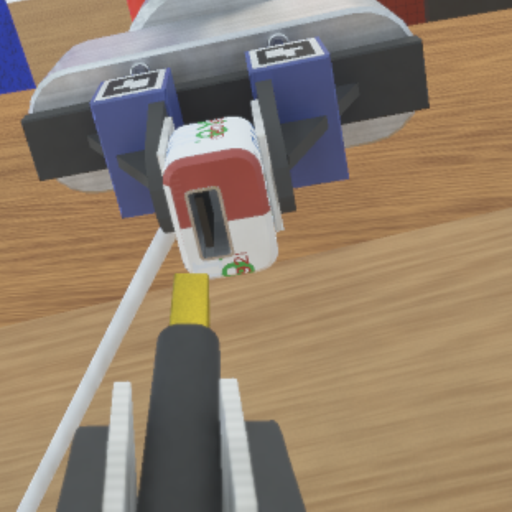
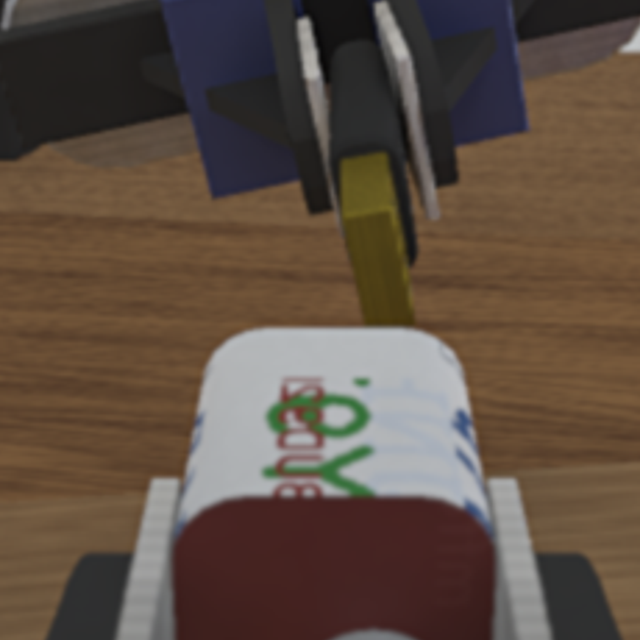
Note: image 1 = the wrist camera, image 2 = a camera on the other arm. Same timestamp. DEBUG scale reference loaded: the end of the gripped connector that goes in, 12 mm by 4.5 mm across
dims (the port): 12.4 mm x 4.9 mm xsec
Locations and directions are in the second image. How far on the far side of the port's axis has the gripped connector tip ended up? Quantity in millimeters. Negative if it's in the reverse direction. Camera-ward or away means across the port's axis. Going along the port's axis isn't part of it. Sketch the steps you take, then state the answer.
The second image: tip at (379, 273), port at (364, 481)
The first image: tip at (192, 311), port at (209, 224)
Let g be the gap along the axis, d the offset away from the second image's camera, and s the offset to the right in the second image
s ≈ 2.0 mm
In the second image it looks 16.7 mm out along the axis: 0.63 g - 0.77 d + 0.02 s = 16.7
In the first image it looks 11.4 mm out along the axis: 0.48 g + 0.86 d + 0.14 s = 11.4
Solving: g = 25.1 mm, d = -1.1 mm
Final answer: -1.1

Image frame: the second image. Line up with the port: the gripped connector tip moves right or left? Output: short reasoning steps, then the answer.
Tip at (379, 273), port at (364, 481)
Gap along the axis ≈ 25.0 mm
Pushed straight in, it lands at (393, 464)
Its miss has a component of 30.1 px right
Scale that way ≈ 15.2 px/mm
Offset = 30.1 / 15.2 = 2.0 mm
Final answer: left

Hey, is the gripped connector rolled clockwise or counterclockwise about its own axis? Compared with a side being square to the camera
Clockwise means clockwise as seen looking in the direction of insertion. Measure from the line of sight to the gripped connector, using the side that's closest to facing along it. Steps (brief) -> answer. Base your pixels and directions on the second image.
Across its tip, its midline runs from (353, 277) to (404, 268)
Square to the camera, that would run from (353, 274) to (405, 271)
So it's rolled about 7° clockwise
Final answer: clockwise

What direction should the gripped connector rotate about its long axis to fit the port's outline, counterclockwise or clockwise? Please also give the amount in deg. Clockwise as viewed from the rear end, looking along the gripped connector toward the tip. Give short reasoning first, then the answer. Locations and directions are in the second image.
Across its tip, its midline runs from (353, 277) to (404, 268)
Matched to the port, that would run from (353, 273) to (405, 273)
So it's rolled about 11° clockwise
Final answer: counterclockwise, 11 degrees

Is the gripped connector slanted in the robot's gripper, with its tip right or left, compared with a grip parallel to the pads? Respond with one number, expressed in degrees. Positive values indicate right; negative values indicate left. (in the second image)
-5

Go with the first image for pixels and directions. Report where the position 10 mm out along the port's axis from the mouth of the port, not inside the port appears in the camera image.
(209, 256)

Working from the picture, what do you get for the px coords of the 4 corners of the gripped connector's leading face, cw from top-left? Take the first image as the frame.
(173, 272), (209, 272), (210, 349), (176, 349)

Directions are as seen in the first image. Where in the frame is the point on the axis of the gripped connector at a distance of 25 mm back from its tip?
(184, 472)

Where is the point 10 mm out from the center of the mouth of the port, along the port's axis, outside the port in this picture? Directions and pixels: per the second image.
(361, 390)

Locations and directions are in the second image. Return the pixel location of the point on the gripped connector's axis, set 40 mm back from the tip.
(366, 106)

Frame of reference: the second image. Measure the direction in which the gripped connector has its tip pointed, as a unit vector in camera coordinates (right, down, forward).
[0.00, 0.30, -0.96]

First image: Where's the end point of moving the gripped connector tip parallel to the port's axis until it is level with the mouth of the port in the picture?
(196, 219)

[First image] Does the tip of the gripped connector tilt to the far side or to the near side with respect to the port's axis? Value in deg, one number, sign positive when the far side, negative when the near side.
0

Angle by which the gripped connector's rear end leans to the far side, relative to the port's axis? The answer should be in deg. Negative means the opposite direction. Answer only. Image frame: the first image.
0
